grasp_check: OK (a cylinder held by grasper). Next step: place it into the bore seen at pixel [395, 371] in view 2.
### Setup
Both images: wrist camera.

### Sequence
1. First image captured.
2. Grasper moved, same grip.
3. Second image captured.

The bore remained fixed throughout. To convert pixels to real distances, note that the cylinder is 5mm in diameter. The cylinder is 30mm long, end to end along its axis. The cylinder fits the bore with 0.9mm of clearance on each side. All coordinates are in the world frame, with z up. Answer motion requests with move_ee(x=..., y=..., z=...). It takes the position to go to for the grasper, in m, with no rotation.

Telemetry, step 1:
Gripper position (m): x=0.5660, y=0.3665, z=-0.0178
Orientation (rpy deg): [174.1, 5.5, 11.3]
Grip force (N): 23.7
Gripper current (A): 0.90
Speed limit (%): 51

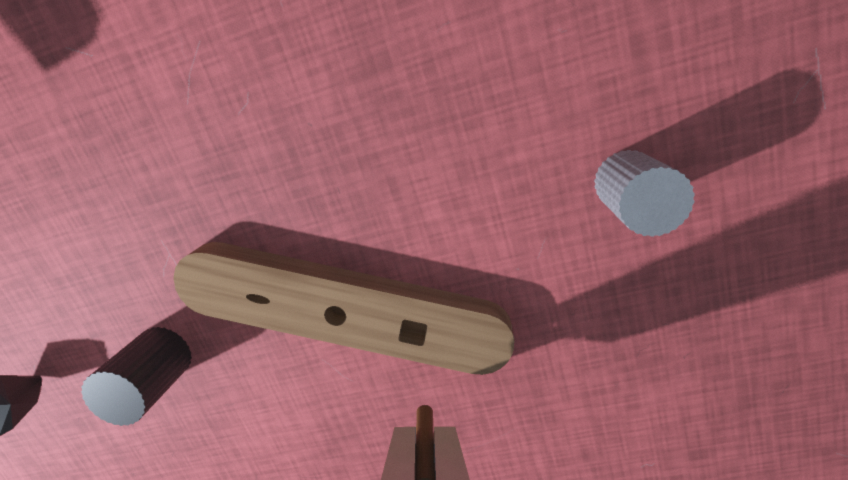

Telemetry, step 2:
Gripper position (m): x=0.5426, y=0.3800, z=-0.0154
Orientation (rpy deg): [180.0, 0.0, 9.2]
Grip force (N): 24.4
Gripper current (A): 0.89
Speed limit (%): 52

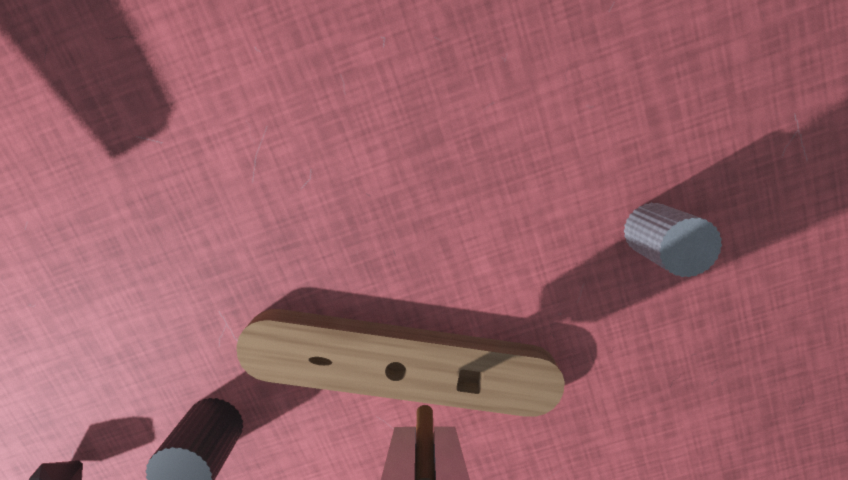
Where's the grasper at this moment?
x=0.5426, y=0.3800, z=-0.0154
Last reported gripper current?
0.89 A
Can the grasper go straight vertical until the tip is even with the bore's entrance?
move_ee(x=0.5426, y=0.3800, z=-0.0252)
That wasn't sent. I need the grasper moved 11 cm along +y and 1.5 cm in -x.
move_ee(x=0.5276, y=0.4900, z=-0.0154)
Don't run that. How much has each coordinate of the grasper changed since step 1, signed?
x=-0.0234, y=0.0135, z=0.0024
